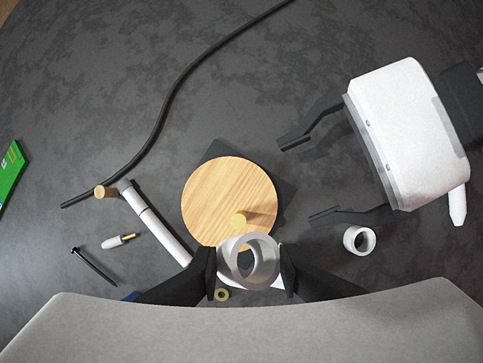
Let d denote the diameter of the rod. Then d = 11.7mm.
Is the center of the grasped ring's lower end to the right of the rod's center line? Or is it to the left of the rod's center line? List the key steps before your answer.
Leading end at (237, 261), rod at (238, 221)
Gap along the axis ≈ 46.2 mm
Pushed straight on, it lands at (240, 245)
Its miss has a component of 2.2 px to the right
Scale that way ≈ 1.39 px/mm
Offset = 2.2 / 1.39 = 1.6 mm
So: Right

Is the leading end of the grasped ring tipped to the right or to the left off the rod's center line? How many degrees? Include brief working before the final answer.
Leading end at (237, 261)
20 mm back along its center line: (256, 261)
If it were straight, that would be at (236, 271)
The difference has a component of 20.2 px to the right
At about 2.16 px/mm, that's 20.2 / 2.16 = 9.4 mm
Its rear end leans asin(9.4 / 20) = 28° that way, so its leading end points to the left
So: 28° left

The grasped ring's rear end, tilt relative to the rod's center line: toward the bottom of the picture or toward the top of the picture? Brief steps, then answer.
Leading end at (237, 261)
20 mm back along its center line: (256, 261)
If it were straight, that would be at (236, 271)
The difference has a component of 9.1 px toward the top of the picture
At about 2.05 px/mm, that's 9.1 / 2.05 = 4.4 mm
Its rear end leans asin(4.4 / 20) = 13° that way, so its leading end points toward the bottom of the picture
So: Up

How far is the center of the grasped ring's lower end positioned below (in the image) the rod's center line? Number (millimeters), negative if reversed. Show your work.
Leading end at (237, 261), rod at (238, 221)
Gap along the axis ≈ 46.2 mm
Pushed straight on, it lands at (240, 245)
Its miss has a component of 23.8 px toward the bottom of the picture
Scale that way ≈ 1.37 px/mm
Offset = 23.8 / 1.37 = 17.4 mm
So: 17.4
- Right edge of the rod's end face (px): (246, 221)
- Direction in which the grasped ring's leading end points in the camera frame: [-0.44, 0.28, 0.85]
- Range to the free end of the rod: 17.9 cm
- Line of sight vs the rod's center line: 6°
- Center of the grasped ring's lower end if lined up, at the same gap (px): (234, 229)
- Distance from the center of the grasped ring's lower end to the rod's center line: 17.4 mm
